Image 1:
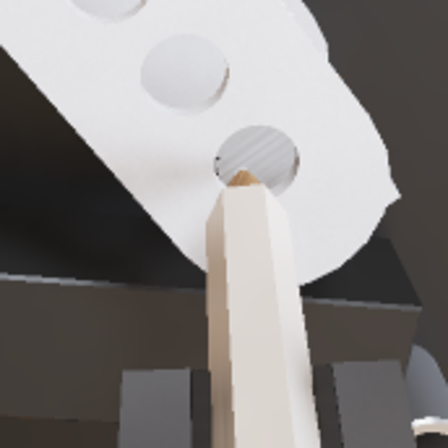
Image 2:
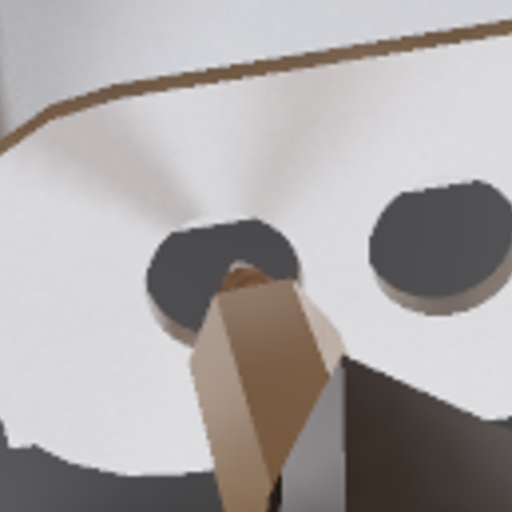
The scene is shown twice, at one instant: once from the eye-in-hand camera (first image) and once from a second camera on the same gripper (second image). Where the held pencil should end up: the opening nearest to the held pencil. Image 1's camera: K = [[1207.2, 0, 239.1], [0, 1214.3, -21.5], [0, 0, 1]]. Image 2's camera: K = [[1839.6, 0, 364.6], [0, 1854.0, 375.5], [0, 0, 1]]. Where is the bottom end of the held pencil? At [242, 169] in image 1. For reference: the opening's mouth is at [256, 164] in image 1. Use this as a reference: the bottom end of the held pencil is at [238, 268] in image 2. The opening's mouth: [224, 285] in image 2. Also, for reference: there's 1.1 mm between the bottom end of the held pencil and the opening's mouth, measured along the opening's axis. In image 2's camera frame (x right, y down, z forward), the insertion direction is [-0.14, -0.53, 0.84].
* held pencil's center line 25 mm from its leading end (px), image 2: [288, 420]
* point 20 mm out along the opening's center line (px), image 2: [245, 425]
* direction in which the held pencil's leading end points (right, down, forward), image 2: [-0.19, -0.45, 0.87]
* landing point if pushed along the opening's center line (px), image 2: [236, 261]
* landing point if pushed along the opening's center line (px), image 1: [241, 165]
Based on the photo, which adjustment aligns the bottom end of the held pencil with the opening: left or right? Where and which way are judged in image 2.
left
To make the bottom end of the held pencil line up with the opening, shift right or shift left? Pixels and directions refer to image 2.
left
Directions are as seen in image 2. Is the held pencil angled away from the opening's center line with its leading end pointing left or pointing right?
left
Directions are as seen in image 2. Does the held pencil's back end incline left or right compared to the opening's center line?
right
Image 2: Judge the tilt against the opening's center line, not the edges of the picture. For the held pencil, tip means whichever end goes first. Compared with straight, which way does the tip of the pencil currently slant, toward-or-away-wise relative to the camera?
Away from the camera
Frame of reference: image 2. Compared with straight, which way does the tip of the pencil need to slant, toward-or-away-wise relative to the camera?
Toward the camera
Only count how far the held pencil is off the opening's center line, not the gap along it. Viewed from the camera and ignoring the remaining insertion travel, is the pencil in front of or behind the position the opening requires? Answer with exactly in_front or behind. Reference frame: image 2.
in_front
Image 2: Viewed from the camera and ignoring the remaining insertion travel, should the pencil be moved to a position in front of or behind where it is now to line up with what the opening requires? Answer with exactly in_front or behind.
behind
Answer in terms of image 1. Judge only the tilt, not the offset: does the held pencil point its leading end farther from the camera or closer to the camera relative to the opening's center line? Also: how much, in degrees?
farther, 2°
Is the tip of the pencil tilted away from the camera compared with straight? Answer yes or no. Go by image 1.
yes
